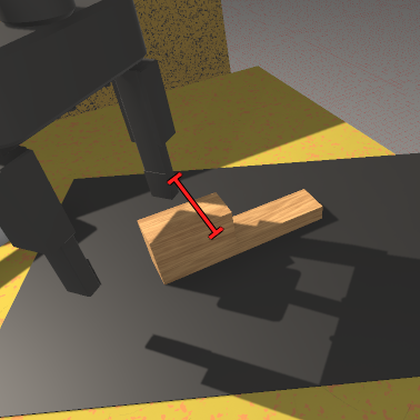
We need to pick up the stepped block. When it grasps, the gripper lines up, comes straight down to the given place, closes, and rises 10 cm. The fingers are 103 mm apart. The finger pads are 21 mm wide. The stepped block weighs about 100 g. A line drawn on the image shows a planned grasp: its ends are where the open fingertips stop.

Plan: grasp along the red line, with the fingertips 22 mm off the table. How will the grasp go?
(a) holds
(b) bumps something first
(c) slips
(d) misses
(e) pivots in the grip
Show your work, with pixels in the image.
Open fingertips: (174, 178) and (216, 232)
Way in: a finger hits the stepped block at (199, 214).
Answer: b
